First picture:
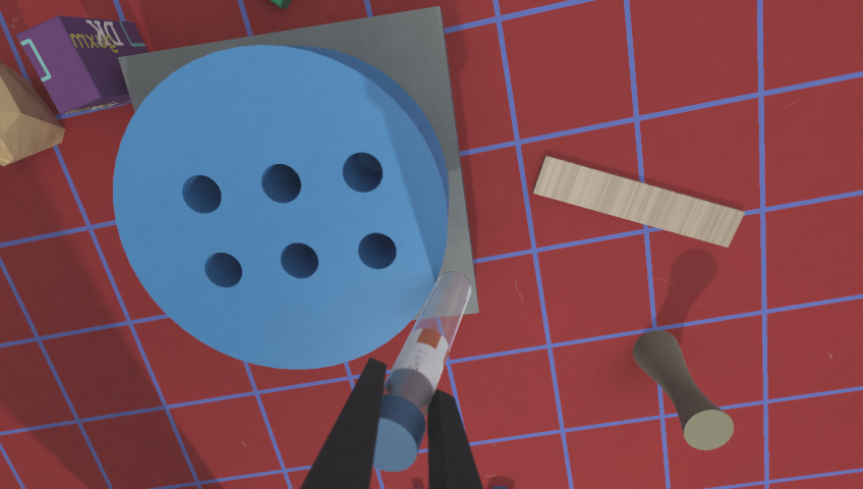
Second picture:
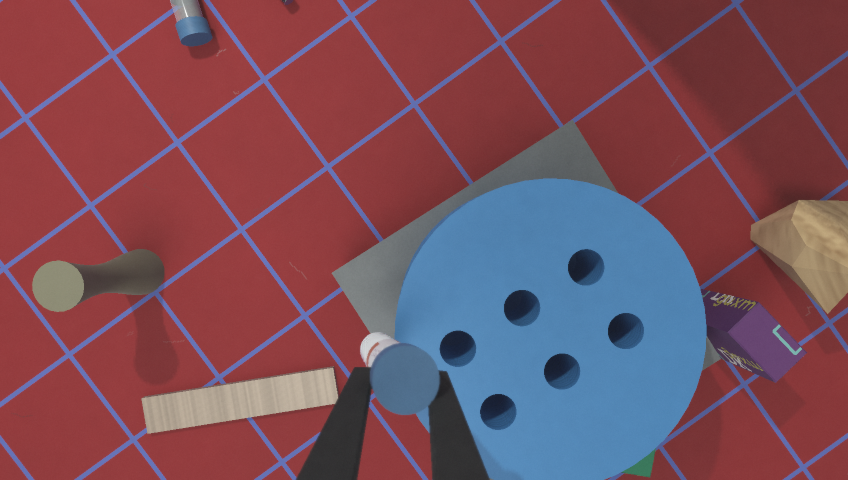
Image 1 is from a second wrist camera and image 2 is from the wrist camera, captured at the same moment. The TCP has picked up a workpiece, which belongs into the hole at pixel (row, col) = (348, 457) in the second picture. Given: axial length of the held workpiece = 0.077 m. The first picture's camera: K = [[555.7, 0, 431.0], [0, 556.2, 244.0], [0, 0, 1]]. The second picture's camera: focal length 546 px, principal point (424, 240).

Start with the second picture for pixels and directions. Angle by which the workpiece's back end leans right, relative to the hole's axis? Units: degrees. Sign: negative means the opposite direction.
9

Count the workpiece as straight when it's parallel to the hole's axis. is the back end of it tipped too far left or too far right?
right

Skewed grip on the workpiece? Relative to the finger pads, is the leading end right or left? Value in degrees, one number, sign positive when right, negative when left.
-7

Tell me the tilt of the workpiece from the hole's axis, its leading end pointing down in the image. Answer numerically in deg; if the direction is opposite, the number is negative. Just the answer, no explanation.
8

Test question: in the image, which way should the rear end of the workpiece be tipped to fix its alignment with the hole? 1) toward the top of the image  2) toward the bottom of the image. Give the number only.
2
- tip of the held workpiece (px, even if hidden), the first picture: (454, 286)
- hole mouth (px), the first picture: (377, 251)
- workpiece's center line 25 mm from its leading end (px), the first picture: (437, 323)
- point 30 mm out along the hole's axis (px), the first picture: (363, 287)
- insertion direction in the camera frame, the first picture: [0.04, -0.33, 0.94]
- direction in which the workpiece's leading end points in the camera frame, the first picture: [0.23, -0.38, 0.89]
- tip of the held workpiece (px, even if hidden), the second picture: (377, 349)
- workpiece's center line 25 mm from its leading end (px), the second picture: (383, 356)
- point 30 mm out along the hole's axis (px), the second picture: (465, 371)
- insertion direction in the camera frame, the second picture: [-0.01, -0.03, 1.00]
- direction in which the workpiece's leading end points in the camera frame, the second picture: [-0.17, 0.11, 0.98]
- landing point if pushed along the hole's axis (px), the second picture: (377, 348)
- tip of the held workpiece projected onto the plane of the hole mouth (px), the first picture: (454, 285)

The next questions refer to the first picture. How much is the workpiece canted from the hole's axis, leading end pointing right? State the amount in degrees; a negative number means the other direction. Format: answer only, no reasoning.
10
